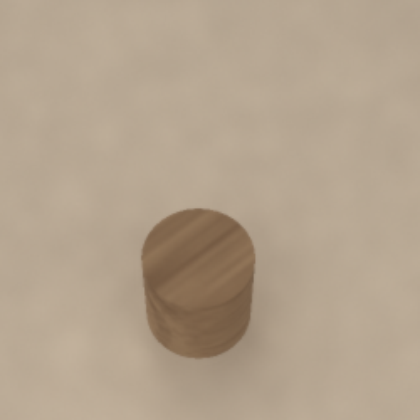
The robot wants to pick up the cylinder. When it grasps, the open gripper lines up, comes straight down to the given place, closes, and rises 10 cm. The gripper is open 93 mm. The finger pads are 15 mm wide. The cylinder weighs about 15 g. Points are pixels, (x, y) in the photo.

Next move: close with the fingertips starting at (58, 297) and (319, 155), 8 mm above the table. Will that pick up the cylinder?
No.
